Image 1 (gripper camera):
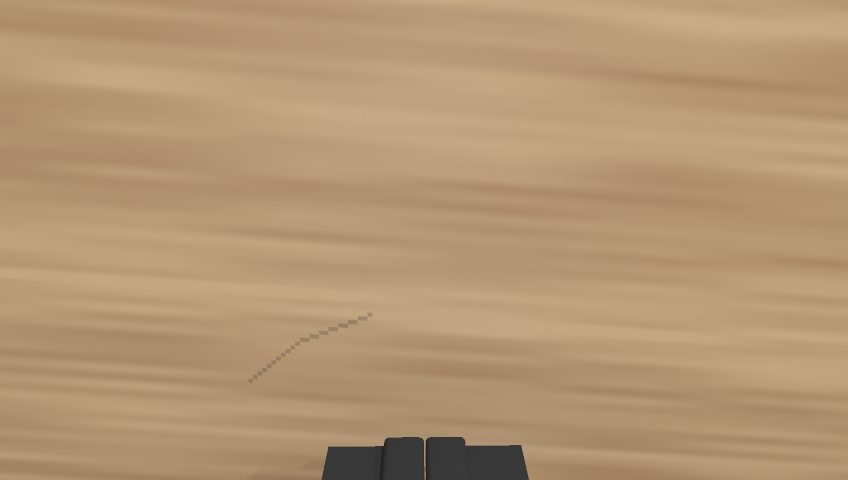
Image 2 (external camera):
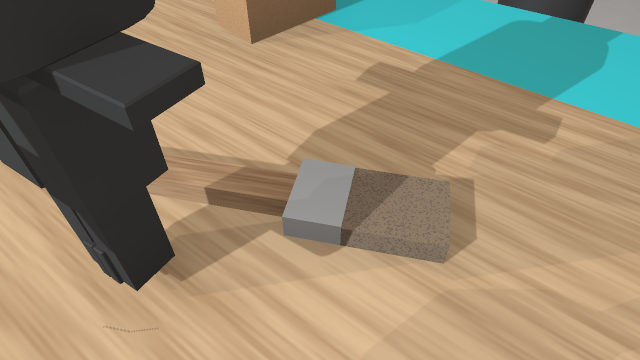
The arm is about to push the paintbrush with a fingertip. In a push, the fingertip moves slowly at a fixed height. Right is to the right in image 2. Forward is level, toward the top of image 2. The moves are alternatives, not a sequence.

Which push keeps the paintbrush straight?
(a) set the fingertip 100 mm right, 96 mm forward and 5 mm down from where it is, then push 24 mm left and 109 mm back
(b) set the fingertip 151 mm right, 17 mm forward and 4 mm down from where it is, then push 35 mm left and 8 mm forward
(b)

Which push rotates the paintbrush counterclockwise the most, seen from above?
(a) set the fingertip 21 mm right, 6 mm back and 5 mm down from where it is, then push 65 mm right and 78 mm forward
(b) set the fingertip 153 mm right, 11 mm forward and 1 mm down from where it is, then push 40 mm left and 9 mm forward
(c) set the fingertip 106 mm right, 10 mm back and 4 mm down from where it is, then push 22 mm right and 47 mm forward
(c)

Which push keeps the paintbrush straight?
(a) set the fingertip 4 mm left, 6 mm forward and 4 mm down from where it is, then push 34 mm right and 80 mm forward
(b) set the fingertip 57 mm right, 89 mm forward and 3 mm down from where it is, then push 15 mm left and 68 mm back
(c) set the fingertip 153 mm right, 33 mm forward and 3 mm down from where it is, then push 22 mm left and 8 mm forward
(c)
